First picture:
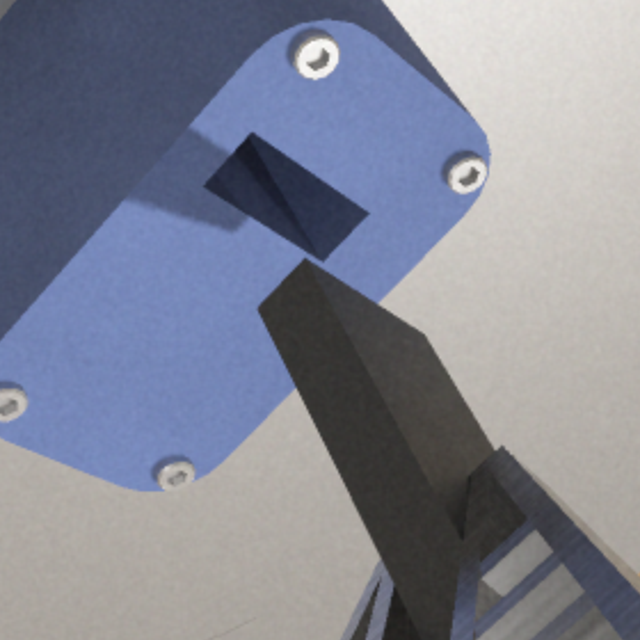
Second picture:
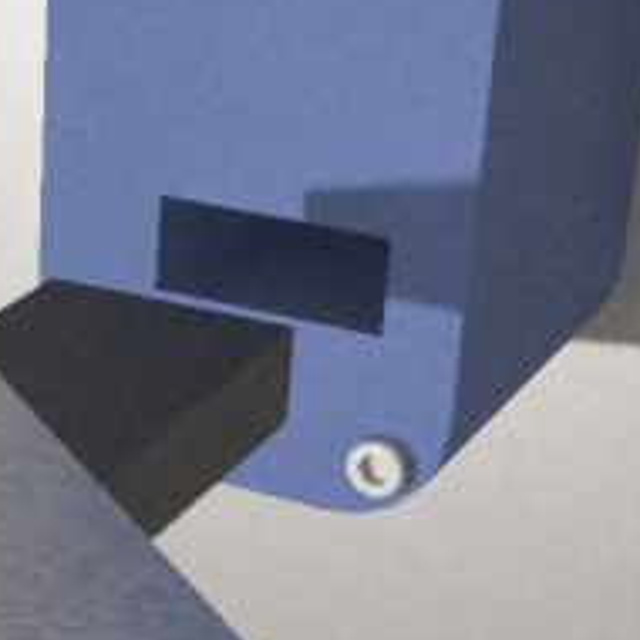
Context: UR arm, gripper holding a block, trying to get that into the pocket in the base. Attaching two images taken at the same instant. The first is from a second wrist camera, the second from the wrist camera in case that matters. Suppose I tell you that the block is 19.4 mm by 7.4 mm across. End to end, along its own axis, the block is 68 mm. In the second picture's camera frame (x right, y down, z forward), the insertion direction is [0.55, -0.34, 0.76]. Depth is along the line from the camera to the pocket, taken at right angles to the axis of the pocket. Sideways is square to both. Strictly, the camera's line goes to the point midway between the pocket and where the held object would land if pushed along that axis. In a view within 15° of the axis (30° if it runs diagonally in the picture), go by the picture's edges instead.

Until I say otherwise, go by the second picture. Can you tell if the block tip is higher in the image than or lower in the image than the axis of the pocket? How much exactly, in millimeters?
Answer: higher, 0.8 mm
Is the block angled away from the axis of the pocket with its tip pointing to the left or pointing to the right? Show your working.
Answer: Tip at (168, 347)
10 mm back along its center line: (107, 392)
If it were straight, that would be at (104, 392)
The difference has a component of 3.5 px to the right
At about 12.95 px/mm, that's 3.5 / 12.95 = 0.3 mm
Its tail end leans asin(0.3 / 10) = 2° that way, so its tip points to the left
Answer: left
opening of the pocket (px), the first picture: (289, 200)
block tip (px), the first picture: (343, 320)
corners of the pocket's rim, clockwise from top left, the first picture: (251, 131), (369, 213), (322, 262), (202, 186)
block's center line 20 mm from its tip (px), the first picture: (413, 447)
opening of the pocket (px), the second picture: (269, 264)
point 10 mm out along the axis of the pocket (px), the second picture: (216, 300)
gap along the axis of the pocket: 22.9 mm
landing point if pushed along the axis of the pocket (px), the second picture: (295, 260)
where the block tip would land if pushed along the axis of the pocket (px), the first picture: (270, 196)
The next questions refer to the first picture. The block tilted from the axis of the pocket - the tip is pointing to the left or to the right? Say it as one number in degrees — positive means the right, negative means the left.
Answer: 1
